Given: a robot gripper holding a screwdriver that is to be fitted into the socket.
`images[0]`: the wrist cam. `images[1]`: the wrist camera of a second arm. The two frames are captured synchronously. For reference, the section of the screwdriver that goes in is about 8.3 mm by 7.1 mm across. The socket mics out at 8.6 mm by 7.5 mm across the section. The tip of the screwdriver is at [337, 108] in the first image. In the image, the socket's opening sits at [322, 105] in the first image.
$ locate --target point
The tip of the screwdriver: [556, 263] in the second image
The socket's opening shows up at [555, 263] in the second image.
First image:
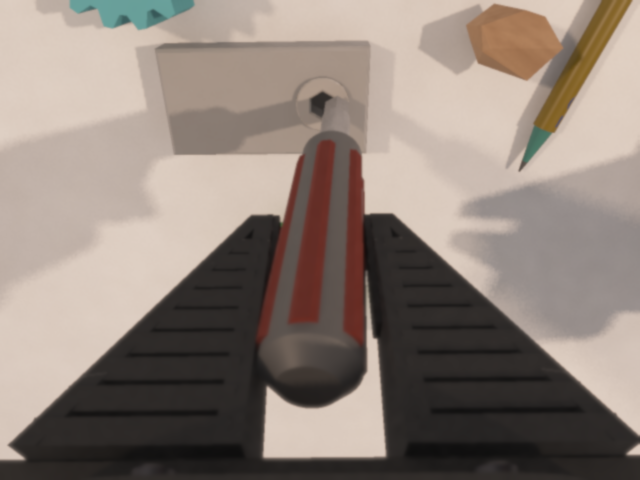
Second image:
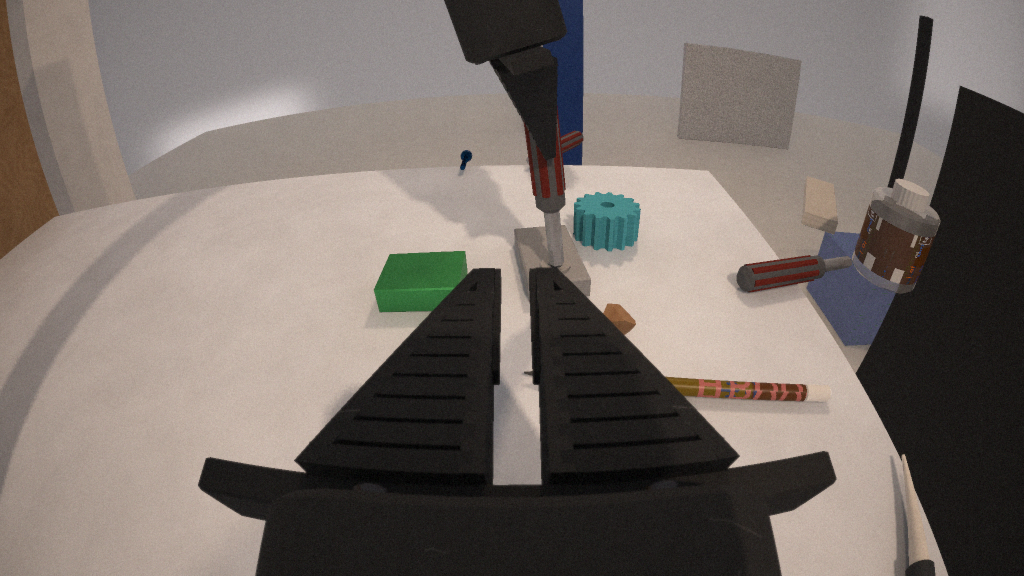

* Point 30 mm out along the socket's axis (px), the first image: [322, 137]
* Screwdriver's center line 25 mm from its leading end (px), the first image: [333, 142]
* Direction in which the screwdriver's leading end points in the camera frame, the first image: [0.07, -0.59, 0.80]
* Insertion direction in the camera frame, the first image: [0.01, -0.52, 0.86]
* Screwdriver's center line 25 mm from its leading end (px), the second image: [552, 221]
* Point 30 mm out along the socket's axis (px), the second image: [555, 214]
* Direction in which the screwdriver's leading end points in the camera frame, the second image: [0.13, 0.84, 0.52]
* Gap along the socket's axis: 0.0026 m
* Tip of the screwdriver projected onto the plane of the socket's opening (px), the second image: [556, 267]
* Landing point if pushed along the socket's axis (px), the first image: [337, 105]
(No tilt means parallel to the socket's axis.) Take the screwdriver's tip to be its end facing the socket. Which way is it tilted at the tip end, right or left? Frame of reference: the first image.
right
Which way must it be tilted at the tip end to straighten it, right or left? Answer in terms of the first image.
left
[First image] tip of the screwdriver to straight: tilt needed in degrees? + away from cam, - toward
+5°
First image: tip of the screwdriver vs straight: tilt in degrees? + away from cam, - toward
-5°
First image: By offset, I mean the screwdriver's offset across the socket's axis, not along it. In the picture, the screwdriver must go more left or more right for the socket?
More left
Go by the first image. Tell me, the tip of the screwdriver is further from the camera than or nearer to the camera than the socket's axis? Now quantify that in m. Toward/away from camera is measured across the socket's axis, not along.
0.0003 m further
